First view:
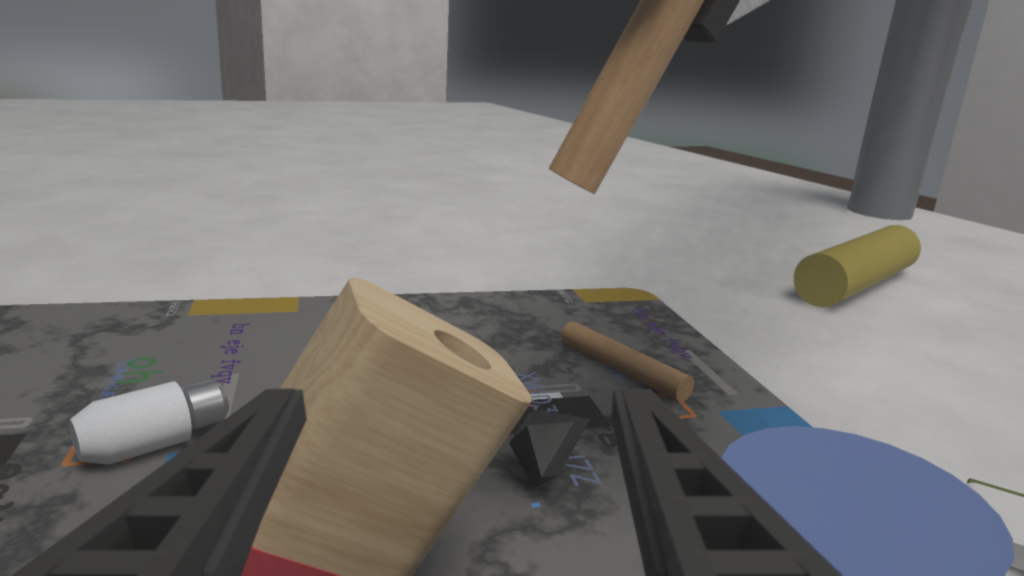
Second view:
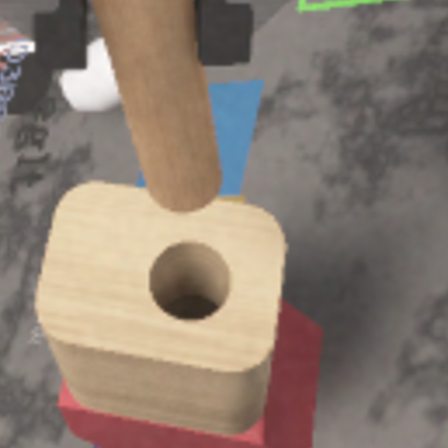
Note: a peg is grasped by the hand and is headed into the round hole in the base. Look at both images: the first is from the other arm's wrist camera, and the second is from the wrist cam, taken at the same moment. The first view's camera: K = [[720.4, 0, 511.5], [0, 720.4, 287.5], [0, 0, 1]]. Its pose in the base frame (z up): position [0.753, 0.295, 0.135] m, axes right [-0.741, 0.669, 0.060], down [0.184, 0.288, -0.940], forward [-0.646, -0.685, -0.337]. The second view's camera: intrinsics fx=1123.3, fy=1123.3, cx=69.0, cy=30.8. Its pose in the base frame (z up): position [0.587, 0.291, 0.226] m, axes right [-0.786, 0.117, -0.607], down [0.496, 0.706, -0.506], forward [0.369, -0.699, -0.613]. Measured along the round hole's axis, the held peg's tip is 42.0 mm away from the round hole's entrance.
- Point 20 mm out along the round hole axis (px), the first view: x=514, y=271
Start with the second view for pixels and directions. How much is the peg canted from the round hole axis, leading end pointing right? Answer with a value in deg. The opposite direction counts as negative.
4
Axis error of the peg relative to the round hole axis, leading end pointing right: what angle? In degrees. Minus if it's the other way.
4
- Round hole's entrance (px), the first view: x=462, y=349
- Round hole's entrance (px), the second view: x=189, y=280
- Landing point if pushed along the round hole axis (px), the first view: x=461, y=347
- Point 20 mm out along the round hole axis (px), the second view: x=187, y=238
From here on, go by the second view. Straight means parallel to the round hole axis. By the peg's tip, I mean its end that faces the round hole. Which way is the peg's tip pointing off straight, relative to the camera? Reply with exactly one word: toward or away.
toward
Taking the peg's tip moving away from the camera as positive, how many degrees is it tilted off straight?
-2°
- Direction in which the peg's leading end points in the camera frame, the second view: [0.18, 0.54, 0.82]
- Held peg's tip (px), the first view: x=571, y=181
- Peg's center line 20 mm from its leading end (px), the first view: x=620, y=94
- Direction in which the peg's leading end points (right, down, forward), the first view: [-0.48, 0.87, 0.14]
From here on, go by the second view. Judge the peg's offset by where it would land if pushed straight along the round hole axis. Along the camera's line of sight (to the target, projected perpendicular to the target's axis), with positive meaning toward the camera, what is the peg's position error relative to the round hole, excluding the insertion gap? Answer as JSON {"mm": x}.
{"mm": -1}
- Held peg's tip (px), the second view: x=183, y=177
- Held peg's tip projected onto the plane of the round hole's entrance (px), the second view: x=189, y=276
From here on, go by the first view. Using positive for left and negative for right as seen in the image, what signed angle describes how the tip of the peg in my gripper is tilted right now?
-5°
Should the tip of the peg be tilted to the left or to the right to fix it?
The tip should be tilted to the left.
